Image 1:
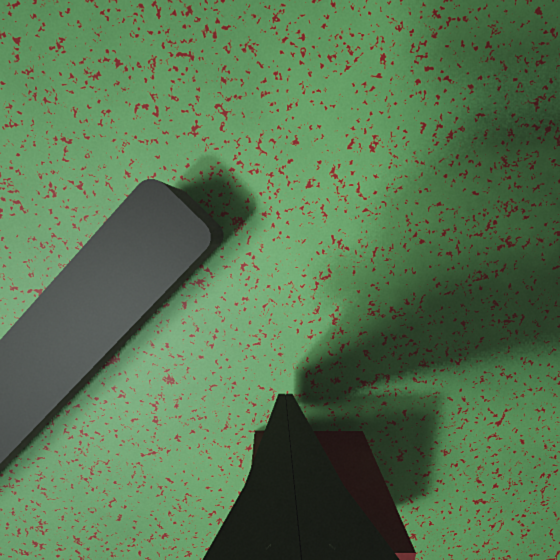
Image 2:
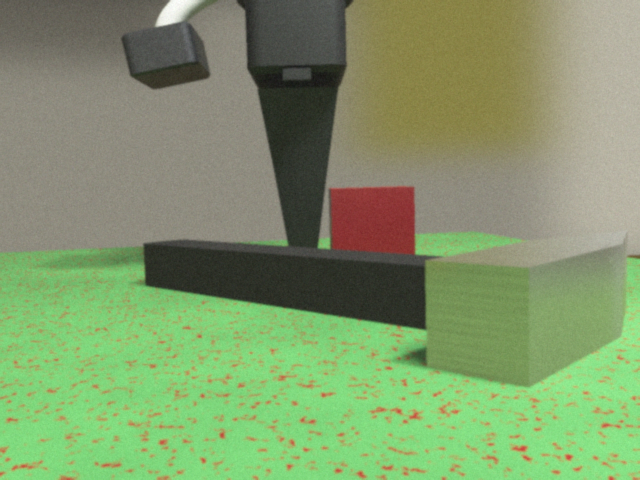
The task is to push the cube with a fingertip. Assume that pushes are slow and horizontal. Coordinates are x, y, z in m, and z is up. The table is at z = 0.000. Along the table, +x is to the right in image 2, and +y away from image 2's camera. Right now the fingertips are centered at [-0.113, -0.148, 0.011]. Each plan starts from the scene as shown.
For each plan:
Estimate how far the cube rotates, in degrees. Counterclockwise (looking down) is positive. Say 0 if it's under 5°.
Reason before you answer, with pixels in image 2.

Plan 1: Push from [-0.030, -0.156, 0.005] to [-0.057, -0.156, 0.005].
Center of mass: [369, 226]
Path: [444, 259] to [397, 260]
Looking along the push, its line passes 0.021 m left of the center of mass.
Pushing on the left turns it clockwise.
Answer: -22

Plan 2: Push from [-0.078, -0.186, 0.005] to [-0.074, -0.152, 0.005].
Center of mass: [369, 226]
Path: [366, 268] to [369, 260]
The line of the push goes through the center of mass.
That leaves almost no lever to turn it.
Answer: 0

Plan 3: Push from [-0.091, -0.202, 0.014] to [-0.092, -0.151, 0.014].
Center of mass: [369, 226]
Path: [342, 256] to [338, 246]
Looking along the push, its line passes 0.020 m left of the center of mass.
Pushing on the left turns it clockwise.
Answer: -11
